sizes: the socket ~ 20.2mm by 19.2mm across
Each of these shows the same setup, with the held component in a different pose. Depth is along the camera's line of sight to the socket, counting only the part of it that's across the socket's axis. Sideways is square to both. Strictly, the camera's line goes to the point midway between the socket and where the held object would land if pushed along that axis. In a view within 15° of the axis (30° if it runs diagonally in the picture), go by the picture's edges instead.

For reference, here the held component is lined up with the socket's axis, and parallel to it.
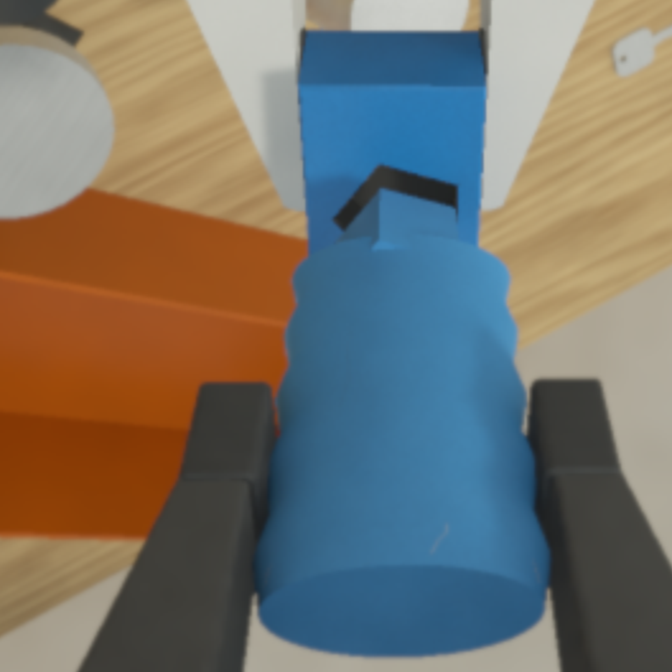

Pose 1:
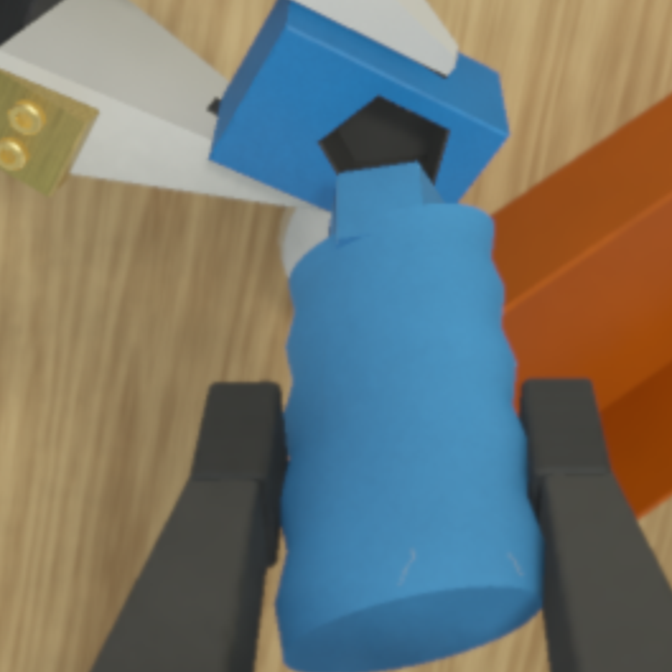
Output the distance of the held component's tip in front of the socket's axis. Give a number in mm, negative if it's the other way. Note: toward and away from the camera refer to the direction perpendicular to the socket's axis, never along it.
-2.2
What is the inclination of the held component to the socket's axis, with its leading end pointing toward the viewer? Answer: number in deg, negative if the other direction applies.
6

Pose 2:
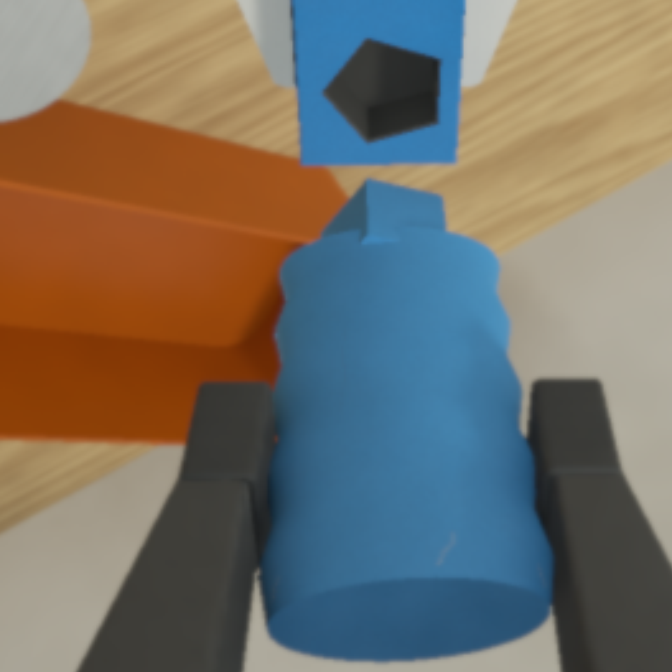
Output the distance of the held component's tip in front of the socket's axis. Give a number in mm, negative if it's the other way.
-8.3
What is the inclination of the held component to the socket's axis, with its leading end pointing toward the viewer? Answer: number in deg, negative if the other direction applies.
0

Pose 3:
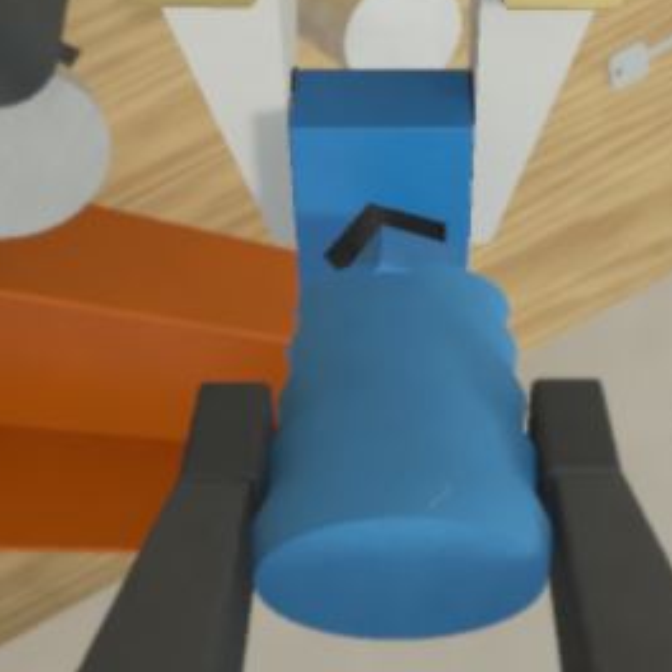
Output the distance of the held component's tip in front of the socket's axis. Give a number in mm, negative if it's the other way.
-0.9
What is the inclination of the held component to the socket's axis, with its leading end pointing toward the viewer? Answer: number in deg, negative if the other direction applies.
-11

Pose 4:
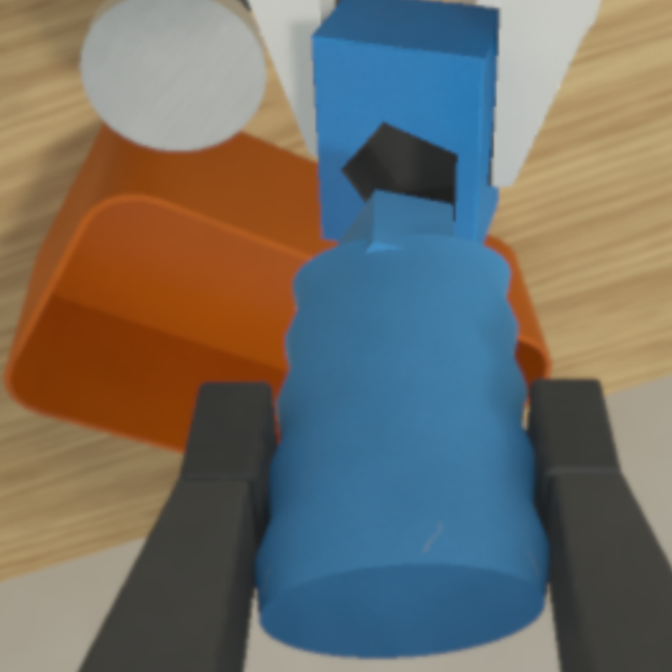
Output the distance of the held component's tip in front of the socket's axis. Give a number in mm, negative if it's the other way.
-0.8

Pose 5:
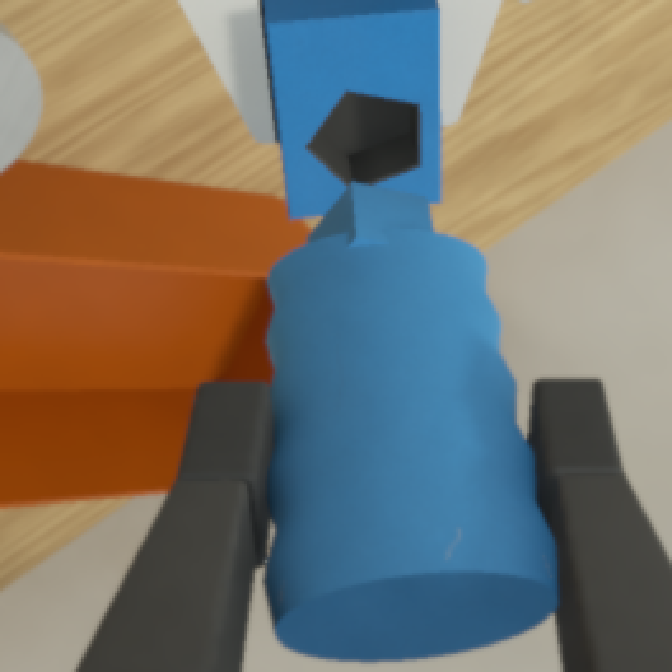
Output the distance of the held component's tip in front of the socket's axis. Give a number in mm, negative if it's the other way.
-0.8
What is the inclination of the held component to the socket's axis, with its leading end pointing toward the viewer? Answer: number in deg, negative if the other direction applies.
-1

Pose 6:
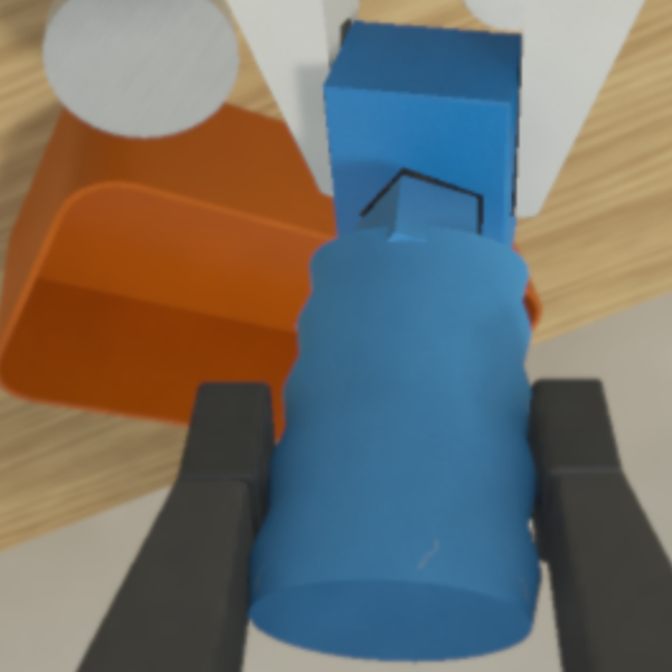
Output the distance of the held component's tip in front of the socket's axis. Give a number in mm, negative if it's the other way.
2.6
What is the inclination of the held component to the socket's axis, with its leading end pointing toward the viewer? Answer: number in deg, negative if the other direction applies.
-3

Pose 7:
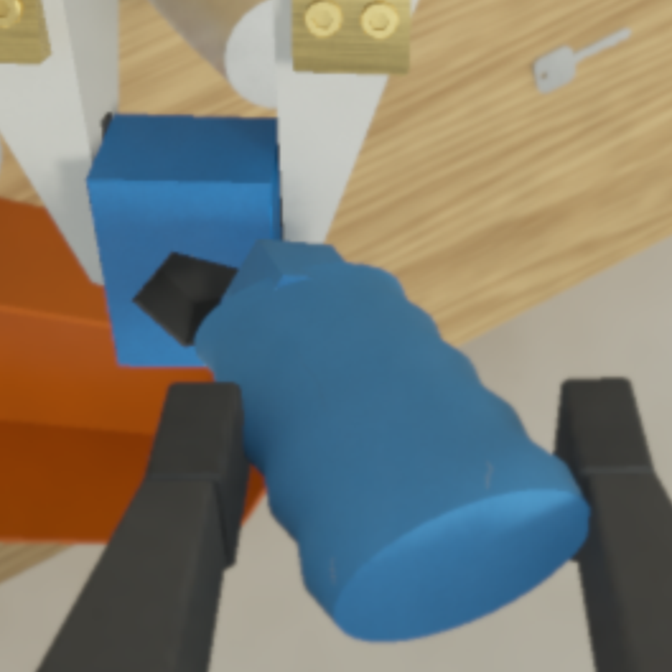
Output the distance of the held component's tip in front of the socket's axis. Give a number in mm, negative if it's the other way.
11.9
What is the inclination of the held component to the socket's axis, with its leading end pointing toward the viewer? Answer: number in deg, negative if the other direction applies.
-17
